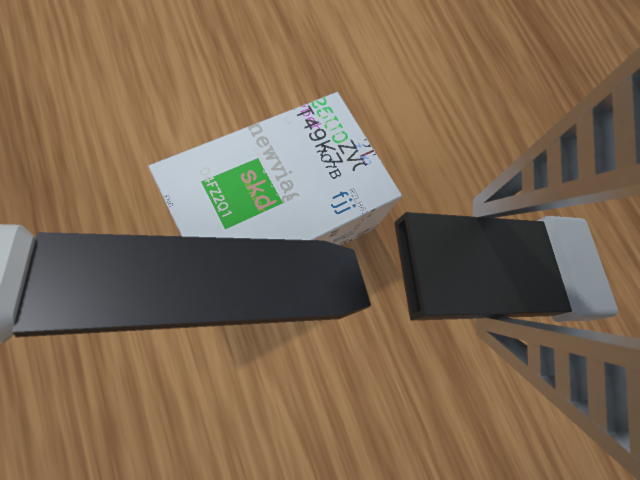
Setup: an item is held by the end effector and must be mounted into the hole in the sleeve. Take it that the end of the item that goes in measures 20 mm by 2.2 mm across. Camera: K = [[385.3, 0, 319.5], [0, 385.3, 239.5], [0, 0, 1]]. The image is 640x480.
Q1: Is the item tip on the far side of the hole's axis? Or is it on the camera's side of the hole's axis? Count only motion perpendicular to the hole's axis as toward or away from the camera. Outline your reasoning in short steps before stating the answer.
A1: Tip at [361, 277], hole at [408, 265]
Gap along the axis ≈ 7.3 mm
Pushed straight in, it lands at [388, 277]
Its miss has a component of 20.0 px away from the camera
Scale that way ≈ 2.14 px/mm
Offset = 20.0 / 2.14 = 9.3 mm
Answer: far side
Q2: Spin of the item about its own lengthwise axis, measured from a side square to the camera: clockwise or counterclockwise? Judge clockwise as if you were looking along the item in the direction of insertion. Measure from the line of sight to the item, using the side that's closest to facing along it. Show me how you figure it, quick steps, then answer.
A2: Across its tip, its midline runs from [353, 251] to [370, 306]
Square to the camera, that would run from [360, 245] to [362, 309]
So it's rolled about 31° counterclockwise
Answer: counterclockwise
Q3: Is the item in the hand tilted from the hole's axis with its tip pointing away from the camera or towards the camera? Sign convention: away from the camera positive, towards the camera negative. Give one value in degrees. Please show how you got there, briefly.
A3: If it were straight, the item would be seen about 65° from end-on
It's seen about 62° from end-on
Its rear end leans 65 - 62 = 3° towards the camera, so its tip points away from the camera
Answer: 3
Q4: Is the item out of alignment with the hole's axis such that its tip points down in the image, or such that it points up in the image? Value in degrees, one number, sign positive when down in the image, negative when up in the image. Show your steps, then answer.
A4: Tip at [361, 277]
50 mm back along its center line: [132, 279]
If it were straight, that would be at [134, 275]
The difference has a component of 3.8 px down in the image
At about 5.1 px/mm, that's 3.8 / 5.1 = 0.7 mm
Its rear end leans asin(0.7 / 50) = 1° that way, so its tip points up in the image
Answer: -1
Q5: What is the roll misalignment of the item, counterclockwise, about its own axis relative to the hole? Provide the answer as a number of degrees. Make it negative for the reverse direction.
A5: 15
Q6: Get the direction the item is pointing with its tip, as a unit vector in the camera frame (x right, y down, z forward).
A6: [0.92, 0.03, 0.38]
